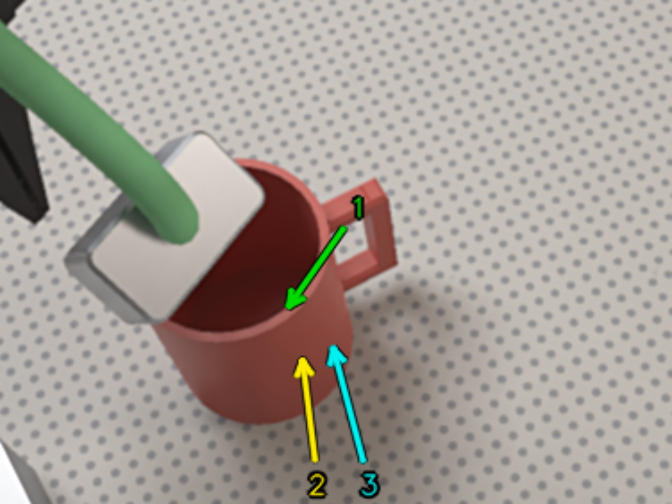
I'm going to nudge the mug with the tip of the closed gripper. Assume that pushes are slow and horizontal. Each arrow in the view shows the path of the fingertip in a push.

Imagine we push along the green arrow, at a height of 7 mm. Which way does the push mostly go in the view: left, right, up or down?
down

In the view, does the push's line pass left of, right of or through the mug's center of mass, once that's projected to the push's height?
Through it

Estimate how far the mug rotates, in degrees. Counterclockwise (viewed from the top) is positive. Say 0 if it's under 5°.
0
